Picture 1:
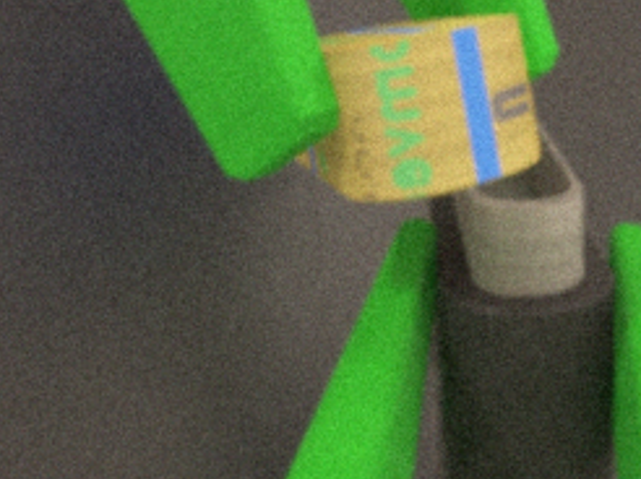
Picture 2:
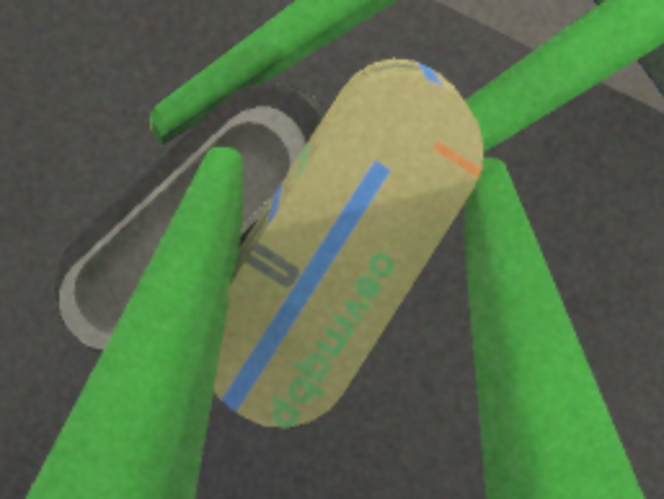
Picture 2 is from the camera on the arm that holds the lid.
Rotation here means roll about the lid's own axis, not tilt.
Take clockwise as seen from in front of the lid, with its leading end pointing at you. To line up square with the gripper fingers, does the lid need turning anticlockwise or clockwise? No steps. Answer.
clockwise
